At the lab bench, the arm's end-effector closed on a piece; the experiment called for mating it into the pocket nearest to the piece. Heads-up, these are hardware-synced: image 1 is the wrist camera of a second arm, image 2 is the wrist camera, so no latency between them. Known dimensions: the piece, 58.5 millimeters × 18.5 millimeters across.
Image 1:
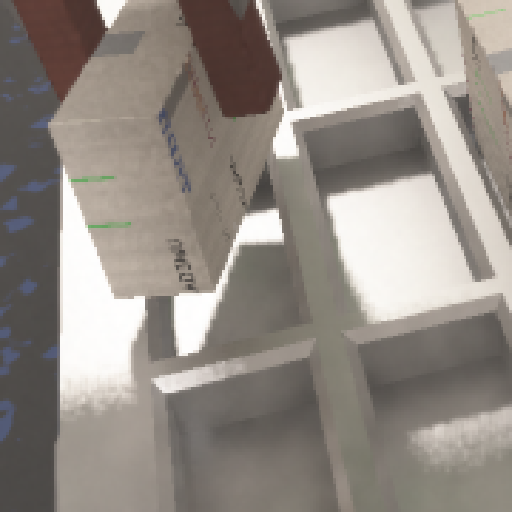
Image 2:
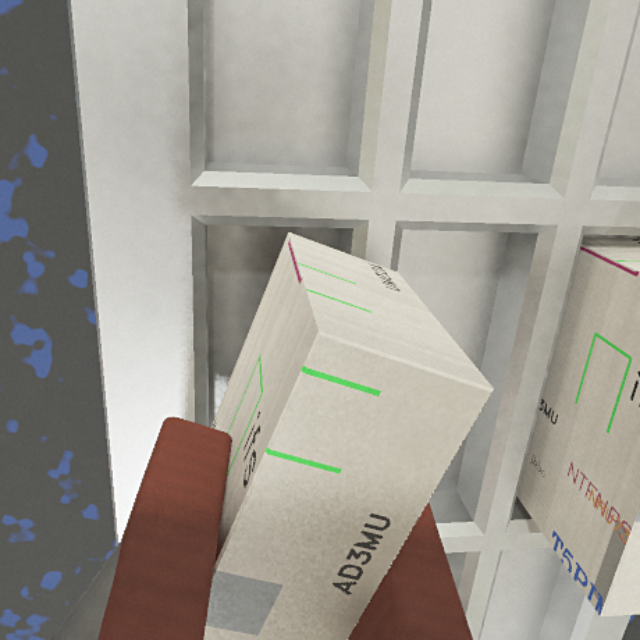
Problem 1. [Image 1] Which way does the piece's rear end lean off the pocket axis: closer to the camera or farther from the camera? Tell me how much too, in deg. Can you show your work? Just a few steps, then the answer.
Leading end at [206, 199]
30 mm back along its center line: [162, 62]
If it were straight, that would be at [167, 61]
The difference has a component of 0.9 px farther from the camera
At about 2.57 px/mm, that's 0.9 / 2.57 = 0.4 mm
Its rear end leans asin(0.4 / 30) = 1° that way, so its leading end points closer to the camera
Final answer: 1° farther
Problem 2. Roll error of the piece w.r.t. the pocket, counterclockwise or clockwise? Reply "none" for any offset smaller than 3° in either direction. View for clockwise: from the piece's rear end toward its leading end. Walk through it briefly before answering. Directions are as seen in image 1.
Across its leading end, its midline runs from [160, 202] to [253, 195]
Matched to the pocket, that would run from [158, 211] to [254, 186]
So it's rolled about 19° clockwise
Final answer: clockwise
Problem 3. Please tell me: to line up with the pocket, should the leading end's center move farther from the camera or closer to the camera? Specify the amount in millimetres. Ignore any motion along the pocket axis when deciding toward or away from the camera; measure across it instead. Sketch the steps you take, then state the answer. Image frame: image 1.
Image 1: leading end at [206, 199], pocket at [215, 232]
Image 2: leading end at [276, 407], pocket at [273, 402]
Let g be the gap along the axis, d the offset away from image 1's camera, and s the offset to the right in image 1
s ≈ 0.1 mm
In image 1 it looks 6.5 mm out along the axis: 0.83 g + 0.55 d = 6.5
In image 2 it looks 1.0 mm out along the axis: 0.54 g - 0.84 d + 0.07 s = 1.0
Solving: g = 6.0 mm, d = 2.7 mm
Final answer: 2.7 mm closer
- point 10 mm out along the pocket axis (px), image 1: [203, 189]
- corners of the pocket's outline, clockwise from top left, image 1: [145, 160], [261, 133], [299, 318], [160, 352]
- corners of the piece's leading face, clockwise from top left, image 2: [288, 231], [397, 271], [266, 546], [172, 524]
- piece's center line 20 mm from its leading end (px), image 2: [284, 487]
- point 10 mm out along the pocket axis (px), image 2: [278, 435]
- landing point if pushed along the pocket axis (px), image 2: [273, 389]
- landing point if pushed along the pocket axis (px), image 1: [213, 224]
